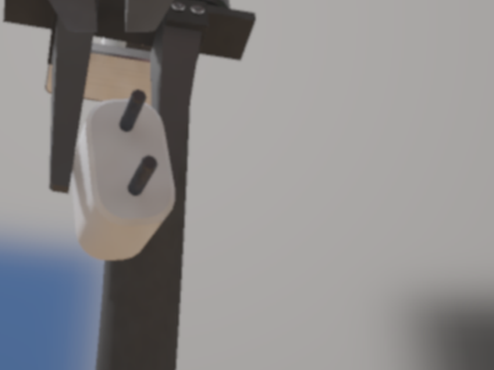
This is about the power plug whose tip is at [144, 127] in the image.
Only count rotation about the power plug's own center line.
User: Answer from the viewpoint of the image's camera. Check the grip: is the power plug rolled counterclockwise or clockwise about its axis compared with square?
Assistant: Counterclockwise
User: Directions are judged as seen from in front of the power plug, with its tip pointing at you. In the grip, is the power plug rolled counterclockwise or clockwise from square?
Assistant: Counterclockwise
